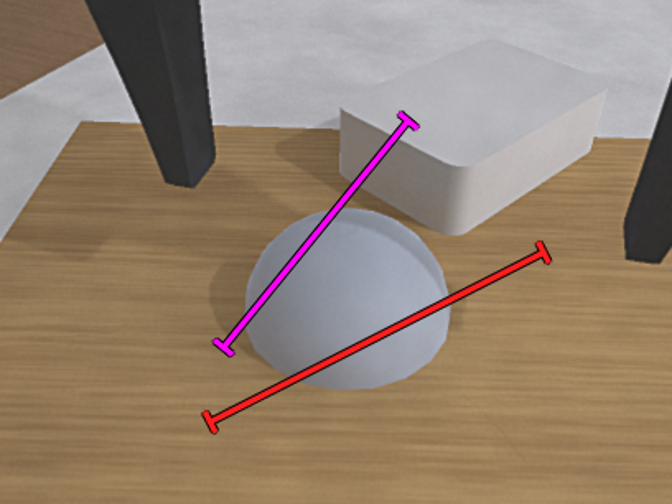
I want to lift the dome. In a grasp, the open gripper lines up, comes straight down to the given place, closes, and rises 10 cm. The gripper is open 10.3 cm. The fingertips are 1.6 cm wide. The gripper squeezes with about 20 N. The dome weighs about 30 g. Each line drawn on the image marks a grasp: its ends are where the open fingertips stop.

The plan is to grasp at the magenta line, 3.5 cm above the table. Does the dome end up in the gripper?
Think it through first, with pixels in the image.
Open fingertips: [223, 347] and [408, 120]
Way in: clear.
Between the pads: nothing. They close 0.6 cm short of it.
Answer: No.
